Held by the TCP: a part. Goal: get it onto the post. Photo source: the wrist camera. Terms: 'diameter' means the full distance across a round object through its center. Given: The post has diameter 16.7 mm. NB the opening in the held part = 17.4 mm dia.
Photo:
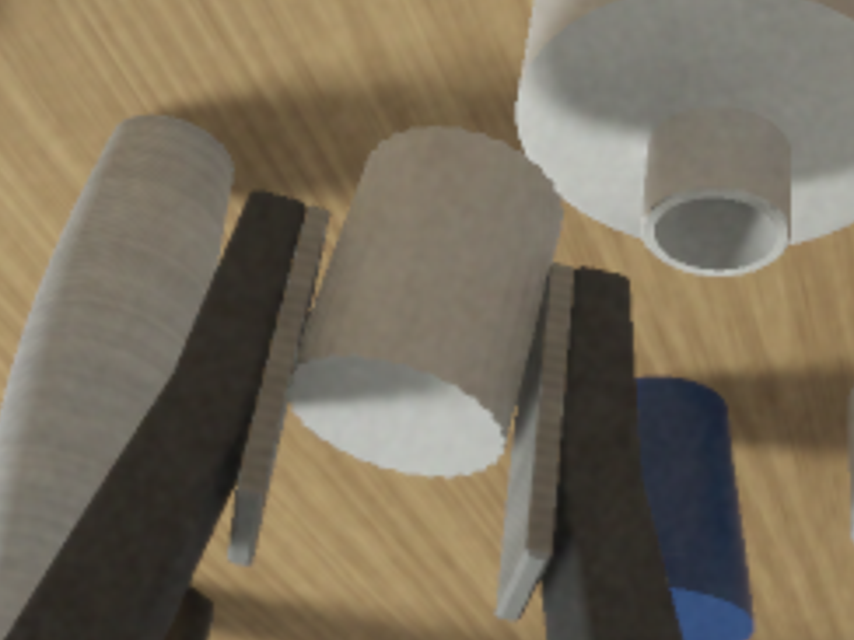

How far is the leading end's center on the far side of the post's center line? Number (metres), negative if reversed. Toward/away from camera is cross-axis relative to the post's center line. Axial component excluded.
-0.0051
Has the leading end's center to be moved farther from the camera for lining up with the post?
Yes
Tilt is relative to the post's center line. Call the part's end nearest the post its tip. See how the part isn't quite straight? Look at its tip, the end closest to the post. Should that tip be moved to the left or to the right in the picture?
Left
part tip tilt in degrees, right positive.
6
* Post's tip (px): (715, 235)
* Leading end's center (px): (463, 195)
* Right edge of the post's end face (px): (789, 243)
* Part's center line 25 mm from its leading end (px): (402, 391)
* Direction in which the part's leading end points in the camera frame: [0.15, -0.71, 0.69]
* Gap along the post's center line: 0.0023 m
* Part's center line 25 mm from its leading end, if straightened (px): (428, 398)
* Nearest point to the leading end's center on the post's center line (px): (714, 251)
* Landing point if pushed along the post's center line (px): (466, 179)
